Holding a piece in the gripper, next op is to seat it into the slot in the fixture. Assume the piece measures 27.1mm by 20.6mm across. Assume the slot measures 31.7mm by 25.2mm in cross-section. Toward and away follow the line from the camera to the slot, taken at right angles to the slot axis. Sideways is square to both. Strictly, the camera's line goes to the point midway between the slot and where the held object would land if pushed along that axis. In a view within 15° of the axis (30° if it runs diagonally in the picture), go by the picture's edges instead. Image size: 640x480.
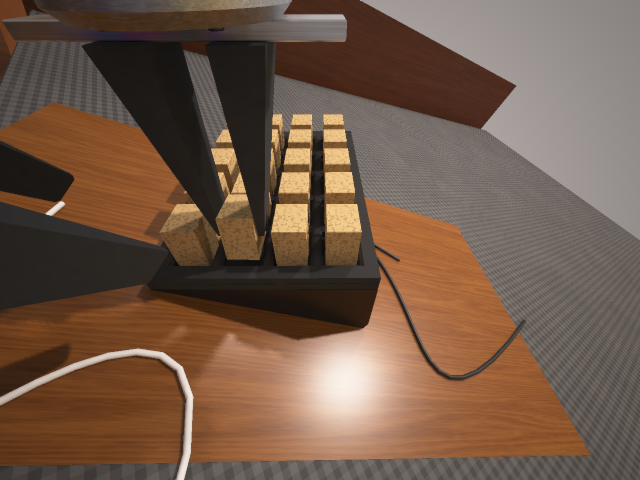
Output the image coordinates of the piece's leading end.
(247, 246)

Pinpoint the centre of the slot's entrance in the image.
(246, 246)

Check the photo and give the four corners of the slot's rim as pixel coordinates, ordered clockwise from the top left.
(233, 230), (267, 230), (260, 263), (221, 263)

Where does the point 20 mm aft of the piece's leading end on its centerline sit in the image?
(242, 222)

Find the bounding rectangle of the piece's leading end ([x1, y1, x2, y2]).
[227, 233, 266, 260]

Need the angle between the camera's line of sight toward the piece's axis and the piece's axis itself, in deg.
50

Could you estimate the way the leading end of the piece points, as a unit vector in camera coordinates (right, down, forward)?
[-0.02, 0.76, 0.65]

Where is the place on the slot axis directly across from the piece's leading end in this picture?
(245, 244)

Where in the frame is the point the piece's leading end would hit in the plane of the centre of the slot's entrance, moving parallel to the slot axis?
(248, 247)

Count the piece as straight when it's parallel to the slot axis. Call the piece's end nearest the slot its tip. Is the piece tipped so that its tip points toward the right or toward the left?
Its tip points toward the left.

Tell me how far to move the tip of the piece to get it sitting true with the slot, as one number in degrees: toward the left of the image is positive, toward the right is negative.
-3°

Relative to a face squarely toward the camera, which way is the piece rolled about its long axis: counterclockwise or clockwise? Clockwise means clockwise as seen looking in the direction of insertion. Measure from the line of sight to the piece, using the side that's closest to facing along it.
clockwise

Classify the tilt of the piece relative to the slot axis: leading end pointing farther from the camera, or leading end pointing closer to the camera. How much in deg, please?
4° closer

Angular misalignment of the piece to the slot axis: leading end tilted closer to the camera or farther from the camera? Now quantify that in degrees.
4° closer
